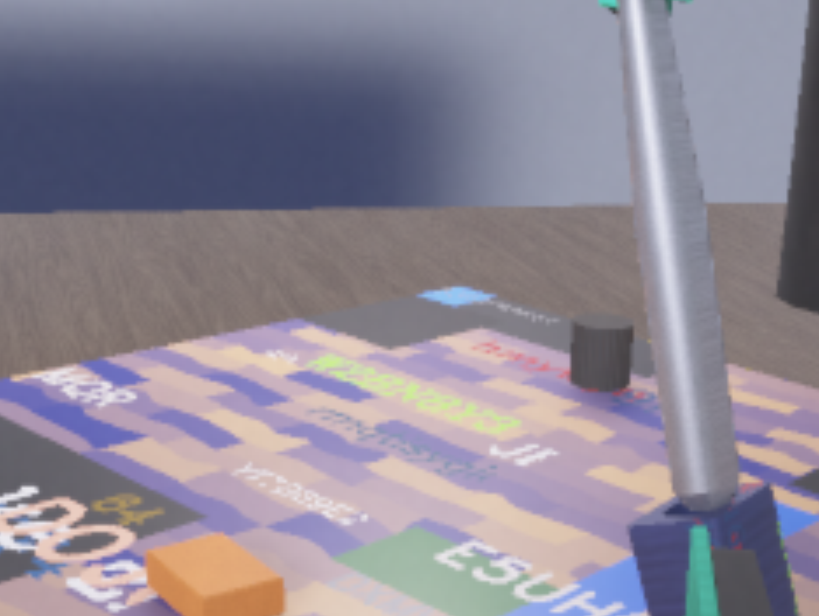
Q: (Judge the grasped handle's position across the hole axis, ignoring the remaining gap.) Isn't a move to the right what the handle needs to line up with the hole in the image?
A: No
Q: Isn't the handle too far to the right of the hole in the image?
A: Yes
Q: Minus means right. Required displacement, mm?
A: 1.8 mm
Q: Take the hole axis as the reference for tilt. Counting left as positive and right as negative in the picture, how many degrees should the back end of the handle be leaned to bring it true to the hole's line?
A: 5°
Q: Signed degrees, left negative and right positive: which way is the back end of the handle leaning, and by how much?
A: +5°
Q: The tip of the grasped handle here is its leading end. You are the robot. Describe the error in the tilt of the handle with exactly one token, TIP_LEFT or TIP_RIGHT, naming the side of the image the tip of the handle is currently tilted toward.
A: TIP_LEFT
